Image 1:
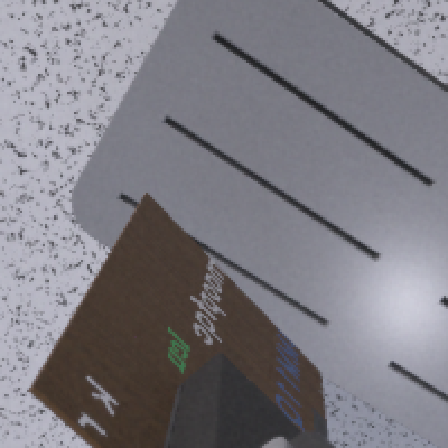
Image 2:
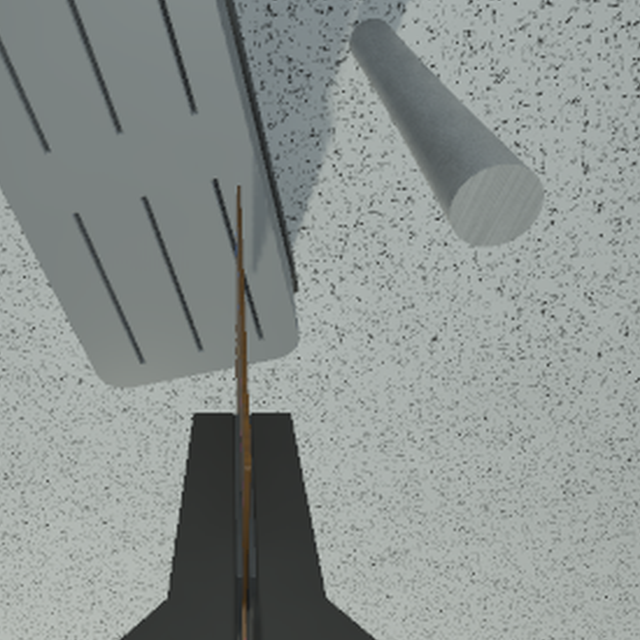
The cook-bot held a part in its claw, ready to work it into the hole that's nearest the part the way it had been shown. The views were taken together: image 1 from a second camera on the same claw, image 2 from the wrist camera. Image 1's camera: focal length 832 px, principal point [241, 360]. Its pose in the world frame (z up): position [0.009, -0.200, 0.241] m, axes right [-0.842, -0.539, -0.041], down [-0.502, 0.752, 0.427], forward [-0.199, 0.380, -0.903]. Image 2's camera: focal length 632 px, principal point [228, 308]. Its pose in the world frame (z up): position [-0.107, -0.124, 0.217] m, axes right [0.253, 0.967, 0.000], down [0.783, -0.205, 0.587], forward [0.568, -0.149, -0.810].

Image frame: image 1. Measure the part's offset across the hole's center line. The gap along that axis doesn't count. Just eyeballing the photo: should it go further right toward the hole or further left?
It should go further left.
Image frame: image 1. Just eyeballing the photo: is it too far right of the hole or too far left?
It's too far right.
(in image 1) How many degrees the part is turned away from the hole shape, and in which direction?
15° clockwise
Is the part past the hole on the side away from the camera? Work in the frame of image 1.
Yes
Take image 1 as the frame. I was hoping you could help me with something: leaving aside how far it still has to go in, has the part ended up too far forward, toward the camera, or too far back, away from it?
back
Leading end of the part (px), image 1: [236, 287]
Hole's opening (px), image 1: [226, 262]
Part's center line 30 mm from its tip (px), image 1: [228, 346]
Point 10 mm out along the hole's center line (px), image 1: [224, 277]
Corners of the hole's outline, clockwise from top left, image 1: [125, 196], [325, 320], [322, 325], [122, 201]
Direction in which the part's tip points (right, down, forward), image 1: [0.04, -0.43, 0.90]
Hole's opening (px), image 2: [240, 266]
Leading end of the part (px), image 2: [237, 279]
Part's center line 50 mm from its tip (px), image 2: [240, 415]
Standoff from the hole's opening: 11.3 mm
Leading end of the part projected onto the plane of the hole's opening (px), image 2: [237, 257]
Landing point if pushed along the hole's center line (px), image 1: [238, 269]
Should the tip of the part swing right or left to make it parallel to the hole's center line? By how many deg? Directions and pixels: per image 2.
0 degrees
